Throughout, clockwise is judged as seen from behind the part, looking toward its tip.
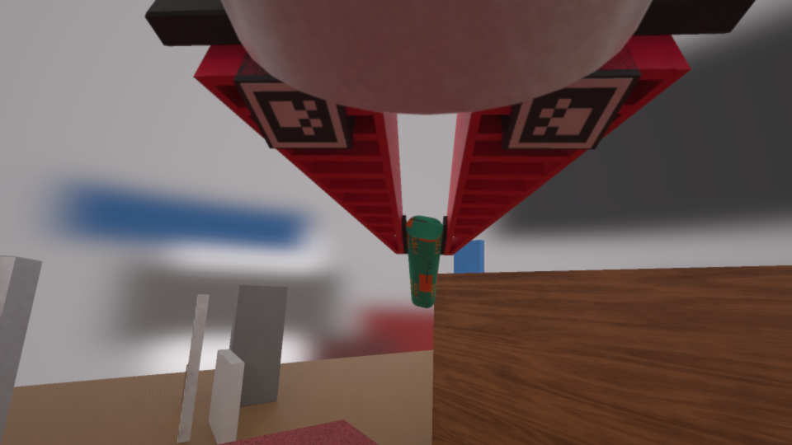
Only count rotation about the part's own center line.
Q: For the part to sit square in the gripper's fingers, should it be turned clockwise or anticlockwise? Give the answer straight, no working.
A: Anticlockwise
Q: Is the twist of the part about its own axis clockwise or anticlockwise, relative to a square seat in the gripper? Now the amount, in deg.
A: 11° clockwise
